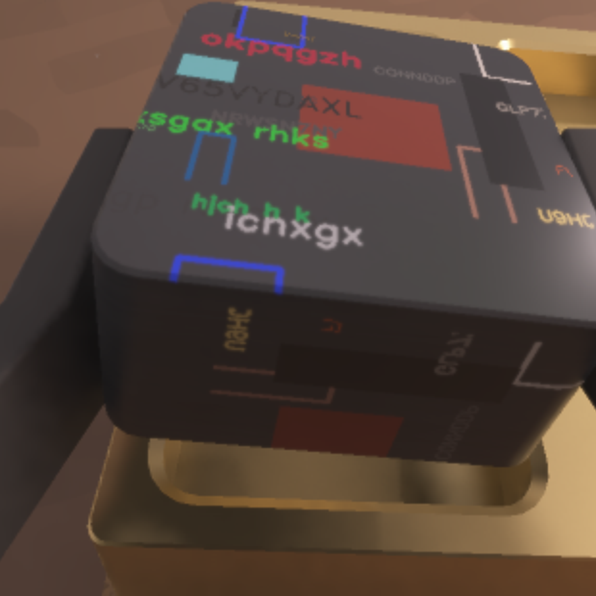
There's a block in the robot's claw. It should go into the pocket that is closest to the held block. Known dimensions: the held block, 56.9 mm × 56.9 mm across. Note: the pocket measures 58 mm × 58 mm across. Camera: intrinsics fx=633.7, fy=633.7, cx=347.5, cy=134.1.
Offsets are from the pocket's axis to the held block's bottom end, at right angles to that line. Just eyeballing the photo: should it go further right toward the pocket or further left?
It should go further right.
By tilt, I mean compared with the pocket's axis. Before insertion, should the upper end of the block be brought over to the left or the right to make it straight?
left
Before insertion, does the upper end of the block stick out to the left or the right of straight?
right
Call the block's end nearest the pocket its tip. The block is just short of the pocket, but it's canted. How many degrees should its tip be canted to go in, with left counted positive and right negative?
-5°
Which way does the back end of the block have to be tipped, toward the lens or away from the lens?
Toward the lens
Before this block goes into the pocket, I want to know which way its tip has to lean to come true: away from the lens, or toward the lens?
Away from the lens
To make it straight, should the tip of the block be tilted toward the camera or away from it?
The tip should be tilted 3° away from the camera.
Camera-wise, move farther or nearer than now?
Farther
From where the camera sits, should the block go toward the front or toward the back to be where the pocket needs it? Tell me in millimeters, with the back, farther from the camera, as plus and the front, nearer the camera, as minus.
+3.7 mm
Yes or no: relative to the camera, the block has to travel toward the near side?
No
